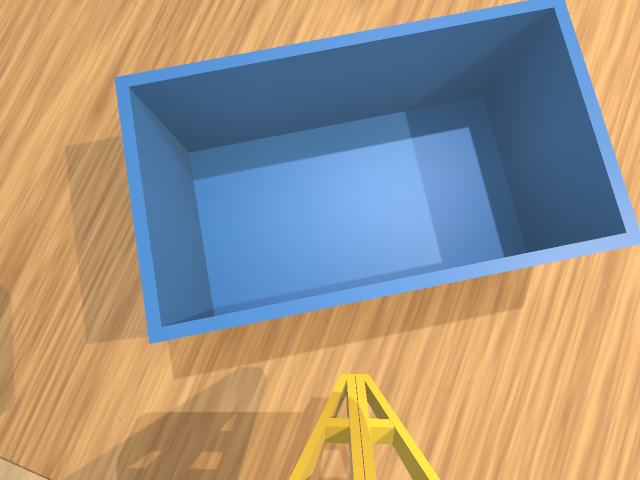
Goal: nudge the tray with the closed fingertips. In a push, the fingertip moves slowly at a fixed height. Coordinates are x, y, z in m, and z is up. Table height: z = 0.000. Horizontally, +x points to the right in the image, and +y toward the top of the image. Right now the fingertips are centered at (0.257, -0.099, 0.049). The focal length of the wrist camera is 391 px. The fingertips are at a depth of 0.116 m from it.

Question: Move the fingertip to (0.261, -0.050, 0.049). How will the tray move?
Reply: It slides along with almost no turn.

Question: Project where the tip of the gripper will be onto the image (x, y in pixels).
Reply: (365, 219)

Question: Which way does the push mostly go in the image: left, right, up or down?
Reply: up

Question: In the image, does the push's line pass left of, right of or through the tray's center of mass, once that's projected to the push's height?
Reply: Through it

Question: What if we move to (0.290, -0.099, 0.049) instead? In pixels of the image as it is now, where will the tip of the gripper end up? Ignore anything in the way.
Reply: (465, 381)

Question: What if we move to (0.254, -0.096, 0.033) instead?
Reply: (342, 361)

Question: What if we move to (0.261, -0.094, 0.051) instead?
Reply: (368, 364)

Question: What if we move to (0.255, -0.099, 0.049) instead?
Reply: (348, 381)
